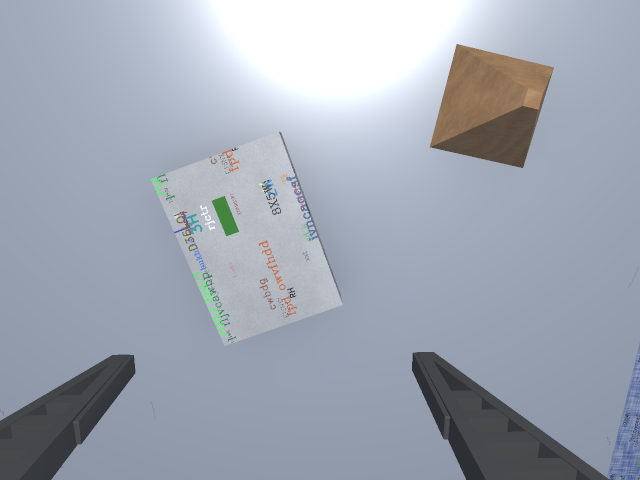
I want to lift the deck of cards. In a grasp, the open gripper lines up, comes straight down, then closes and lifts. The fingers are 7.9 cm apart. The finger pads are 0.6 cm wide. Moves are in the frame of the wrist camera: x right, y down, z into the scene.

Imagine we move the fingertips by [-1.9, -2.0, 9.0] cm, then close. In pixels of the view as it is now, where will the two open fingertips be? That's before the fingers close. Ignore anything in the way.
[174, 271] and [335, 270]

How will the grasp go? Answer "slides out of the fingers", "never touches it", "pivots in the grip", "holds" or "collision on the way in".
holds

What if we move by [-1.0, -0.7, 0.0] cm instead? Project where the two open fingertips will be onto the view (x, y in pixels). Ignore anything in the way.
[99, 337] and [377, 335]

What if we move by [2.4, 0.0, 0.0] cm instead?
[220, 363] and [496, 361]

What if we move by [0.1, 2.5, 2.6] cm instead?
[170, 415] and [399, 412]
